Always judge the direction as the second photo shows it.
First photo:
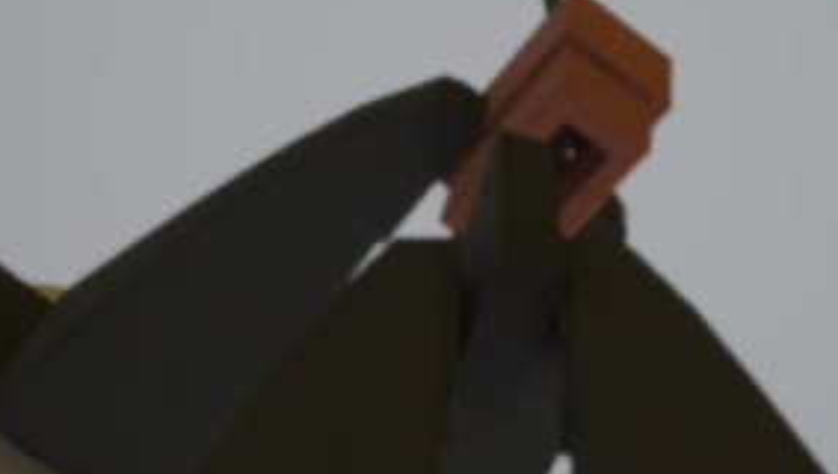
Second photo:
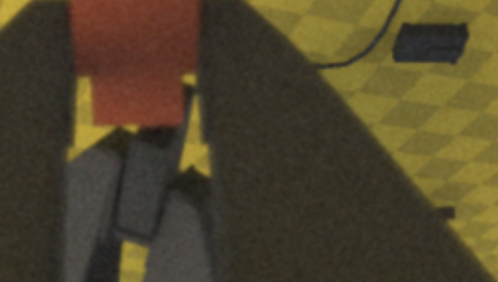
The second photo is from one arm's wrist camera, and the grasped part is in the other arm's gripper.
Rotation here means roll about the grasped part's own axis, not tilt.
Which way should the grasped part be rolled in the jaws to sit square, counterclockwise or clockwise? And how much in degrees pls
Clockwise, 17°

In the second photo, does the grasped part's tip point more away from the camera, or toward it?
Toward
